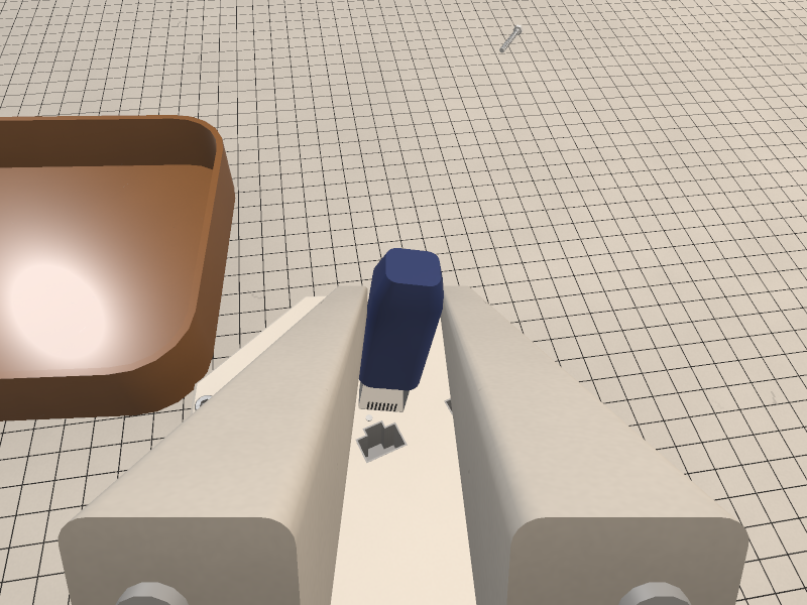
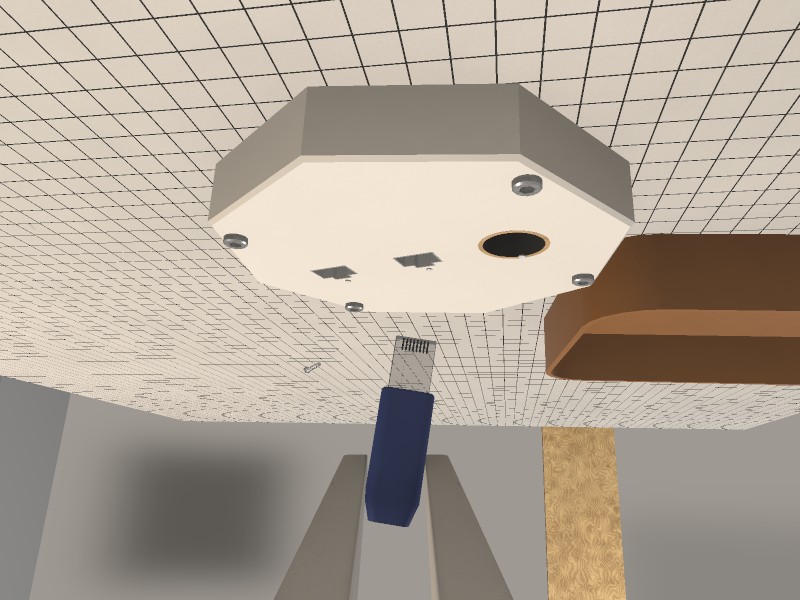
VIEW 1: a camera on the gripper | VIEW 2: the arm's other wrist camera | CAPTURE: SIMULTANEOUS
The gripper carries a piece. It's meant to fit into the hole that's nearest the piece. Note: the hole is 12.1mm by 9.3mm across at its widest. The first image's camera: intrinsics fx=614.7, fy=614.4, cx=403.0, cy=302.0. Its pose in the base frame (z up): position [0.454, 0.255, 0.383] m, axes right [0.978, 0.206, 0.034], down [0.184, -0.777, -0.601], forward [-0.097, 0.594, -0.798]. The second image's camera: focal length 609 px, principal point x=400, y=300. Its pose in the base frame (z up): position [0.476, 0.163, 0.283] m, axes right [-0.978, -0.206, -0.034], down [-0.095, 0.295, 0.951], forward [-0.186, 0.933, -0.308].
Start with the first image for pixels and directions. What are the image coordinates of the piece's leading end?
x=380, y=400
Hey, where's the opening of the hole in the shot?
x=381, y=442
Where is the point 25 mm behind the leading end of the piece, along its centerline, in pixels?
x=394, y=342
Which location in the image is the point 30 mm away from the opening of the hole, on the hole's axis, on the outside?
x=381, y=392
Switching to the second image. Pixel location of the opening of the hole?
x=417, y=259
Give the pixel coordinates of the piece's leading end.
x=416, y=340
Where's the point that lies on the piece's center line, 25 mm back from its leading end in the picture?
x=402, y=427
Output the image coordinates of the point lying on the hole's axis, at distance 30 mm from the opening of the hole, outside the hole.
x=415, y=357
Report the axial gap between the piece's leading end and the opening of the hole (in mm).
24.7
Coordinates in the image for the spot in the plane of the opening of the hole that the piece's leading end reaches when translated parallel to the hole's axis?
x=418, y=260
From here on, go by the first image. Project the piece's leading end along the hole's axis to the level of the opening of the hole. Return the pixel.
x=380, y=440
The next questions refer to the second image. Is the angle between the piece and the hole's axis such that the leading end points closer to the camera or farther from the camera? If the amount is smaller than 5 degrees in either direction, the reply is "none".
none
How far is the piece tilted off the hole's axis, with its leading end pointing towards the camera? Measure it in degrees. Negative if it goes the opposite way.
4
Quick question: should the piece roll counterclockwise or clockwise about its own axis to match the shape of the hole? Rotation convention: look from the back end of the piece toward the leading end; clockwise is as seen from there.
counterclockwise
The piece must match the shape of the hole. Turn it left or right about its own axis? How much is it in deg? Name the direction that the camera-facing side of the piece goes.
26 degrees left
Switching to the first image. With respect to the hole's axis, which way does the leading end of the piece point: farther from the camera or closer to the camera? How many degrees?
4 degrees closer
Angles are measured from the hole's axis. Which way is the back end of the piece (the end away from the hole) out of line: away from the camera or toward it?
Away from the camera
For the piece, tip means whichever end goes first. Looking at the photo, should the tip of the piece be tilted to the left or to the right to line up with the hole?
To the right.
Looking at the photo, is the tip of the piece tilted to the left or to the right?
To the left.
